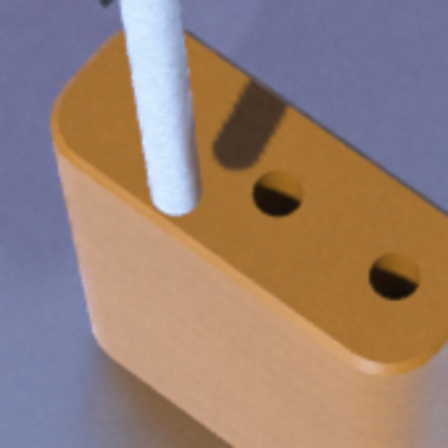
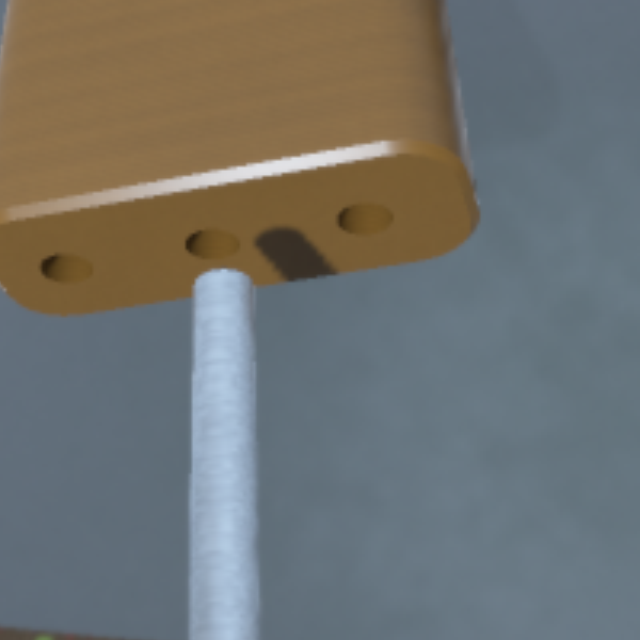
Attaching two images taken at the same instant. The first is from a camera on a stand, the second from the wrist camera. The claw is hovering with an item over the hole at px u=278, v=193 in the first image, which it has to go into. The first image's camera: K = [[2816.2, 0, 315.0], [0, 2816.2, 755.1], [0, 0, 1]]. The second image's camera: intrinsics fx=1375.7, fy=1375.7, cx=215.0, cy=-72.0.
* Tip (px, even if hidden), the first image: x=177, y=193
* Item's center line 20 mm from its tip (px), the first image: x=163, y=97
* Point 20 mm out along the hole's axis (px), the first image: x=273, y=102
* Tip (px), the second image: x=223, y=281
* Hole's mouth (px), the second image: x=212, y=244
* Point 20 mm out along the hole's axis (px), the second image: x=210, y=431
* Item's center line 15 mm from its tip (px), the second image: x=224, y=440
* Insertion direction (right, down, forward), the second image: [0.01, -0.69, 0.72]
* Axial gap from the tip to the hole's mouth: 11.5 mm
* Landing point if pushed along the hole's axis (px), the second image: x=224, y=176
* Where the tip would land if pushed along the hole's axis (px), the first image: x=183, y=242

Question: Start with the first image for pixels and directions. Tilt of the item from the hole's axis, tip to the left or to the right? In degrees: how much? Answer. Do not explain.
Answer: 0°

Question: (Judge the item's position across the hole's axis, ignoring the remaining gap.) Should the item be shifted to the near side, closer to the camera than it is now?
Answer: No

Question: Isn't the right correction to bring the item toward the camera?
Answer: No

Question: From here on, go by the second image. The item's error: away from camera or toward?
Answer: Toward the camera.

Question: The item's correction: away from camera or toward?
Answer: Away from the camera.

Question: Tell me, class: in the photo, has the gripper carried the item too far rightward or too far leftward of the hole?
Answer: It has carried it too far rightward.

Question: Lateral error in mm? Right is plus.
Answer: 1.1 mm
